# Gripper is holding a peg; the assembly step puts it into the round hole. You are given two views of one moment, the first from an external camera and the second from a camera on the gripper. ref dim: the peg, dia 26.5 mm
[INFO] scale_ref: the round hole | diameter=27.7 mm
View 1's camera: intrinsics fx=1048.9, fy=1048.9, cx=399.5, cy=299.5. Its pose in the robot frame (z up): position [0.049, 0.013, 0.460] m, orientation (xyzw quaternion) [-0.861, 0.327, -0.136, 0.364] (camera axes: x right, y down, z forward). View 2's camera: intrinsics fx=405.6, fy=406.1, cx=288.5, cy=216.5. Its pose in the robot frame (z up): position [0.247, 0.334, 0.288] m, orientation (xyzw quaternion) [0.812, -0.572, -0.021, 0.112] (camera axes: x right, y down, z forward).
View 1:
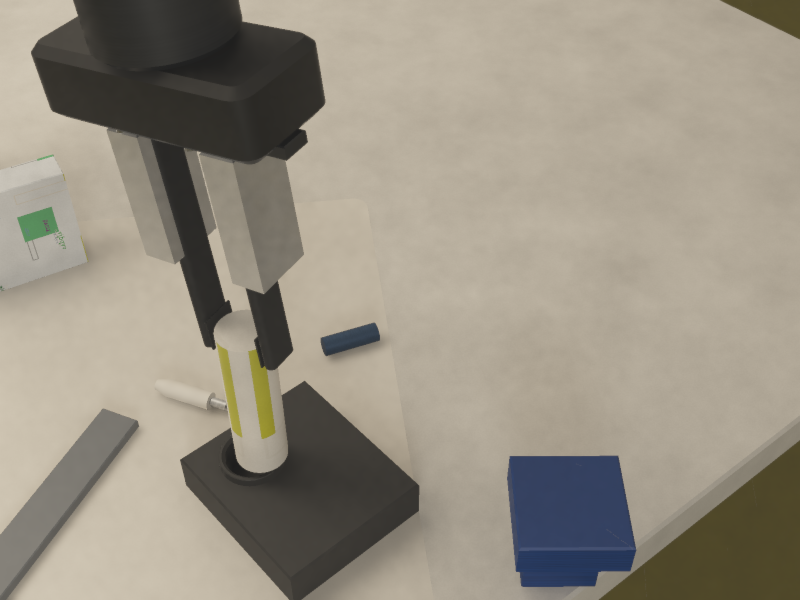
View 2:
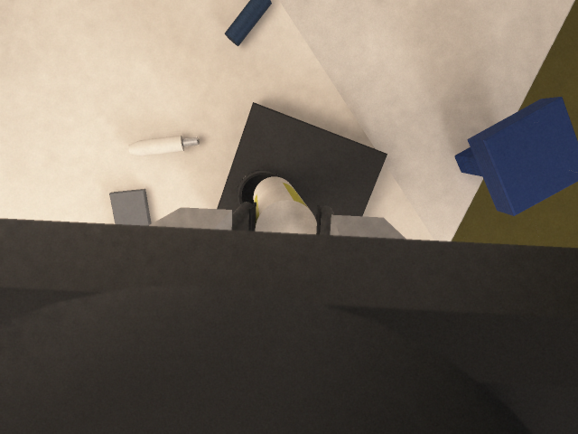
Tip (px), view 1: (262, 451)
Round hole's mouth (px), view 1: (251, 453)
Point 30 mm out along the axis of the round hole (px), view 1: (245, 415)
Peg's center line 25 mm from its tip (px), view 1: (257, 420)
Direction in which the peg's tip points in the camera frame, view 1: [0.00, 0.72, 0.70]
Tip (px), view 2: (274, 197)
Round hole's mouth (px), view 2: (263, 196)
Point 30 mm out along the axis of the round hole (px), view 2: (264, 204)
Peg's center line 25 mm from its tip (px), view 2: (276, 204)
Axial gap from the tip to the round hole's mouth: 6 mm
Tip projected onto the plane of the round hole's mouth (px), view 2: (273, 196)
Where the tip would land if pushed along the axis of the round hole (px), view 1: (263, 458)
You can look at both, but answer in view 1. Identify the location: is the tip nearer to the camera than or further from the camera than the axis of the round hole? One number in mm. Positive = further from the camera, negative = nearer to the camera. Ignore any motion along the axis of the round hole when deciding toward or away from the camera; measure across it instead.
-5
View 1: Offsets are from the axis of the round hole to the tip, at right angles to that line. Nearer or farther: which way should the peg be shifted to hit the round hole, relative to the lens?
Farther
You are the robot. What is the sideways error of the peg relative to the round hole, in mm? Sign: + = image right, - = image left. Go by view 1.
+5 mm
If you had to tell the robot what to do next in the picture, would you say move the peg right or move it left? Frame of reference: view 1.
I'd say move it left.
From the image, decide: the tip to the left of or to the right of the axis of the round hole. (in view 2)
Right
